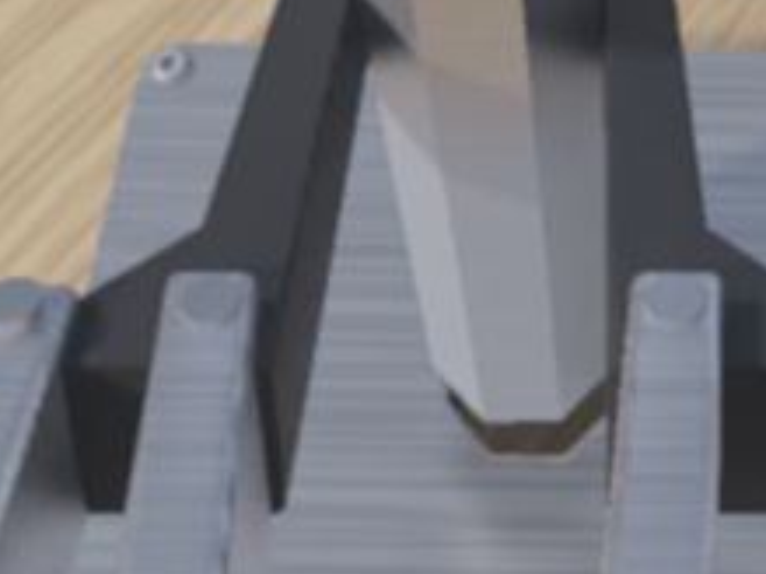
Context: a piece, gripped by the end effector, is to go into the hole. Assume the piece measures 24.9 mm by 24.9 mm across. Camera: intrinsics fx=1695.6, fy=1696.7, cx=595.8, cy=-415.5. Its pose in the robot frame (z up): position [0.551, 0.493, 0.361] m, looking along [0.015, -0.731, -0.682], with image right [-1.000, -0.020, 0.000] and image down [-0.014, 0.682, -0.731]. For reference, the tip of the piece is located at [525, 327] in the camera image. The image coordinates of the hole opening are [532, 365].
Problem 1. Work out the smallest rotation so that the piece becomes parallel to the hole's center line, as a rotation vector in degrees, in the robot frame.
[0, -1, 0]

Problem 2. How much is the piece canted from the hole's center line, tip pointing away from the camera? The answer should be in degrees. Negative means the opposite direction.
0

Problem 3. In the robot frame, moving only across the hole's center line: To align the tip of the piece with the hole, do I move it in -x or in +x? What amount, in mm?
-x, 0.2 mm

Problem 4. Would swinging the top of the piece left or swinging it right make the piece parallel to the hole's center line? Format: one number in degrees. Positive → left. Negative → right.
-1

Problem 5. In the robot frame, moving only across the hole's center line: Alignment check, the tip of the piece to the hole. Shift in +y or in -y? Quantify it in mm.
-y, 4.0 mm

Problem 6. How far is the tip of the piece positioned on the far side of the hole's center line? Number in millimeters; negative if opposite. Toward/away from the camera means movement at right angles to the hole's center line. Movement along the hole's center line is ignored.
-4.0

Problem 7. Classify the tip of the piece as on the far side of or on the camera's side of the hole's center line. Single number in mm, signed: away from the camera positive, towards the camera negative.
-4.0
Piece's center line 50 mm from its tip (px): [503, 146]
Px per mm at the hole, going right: 6.7
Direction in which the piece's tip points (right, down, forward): [0.02, 0.73, 0.68]
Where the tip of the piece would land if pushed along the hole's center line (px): [529, 392]
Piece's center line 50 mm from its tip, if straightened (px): [513, 146]
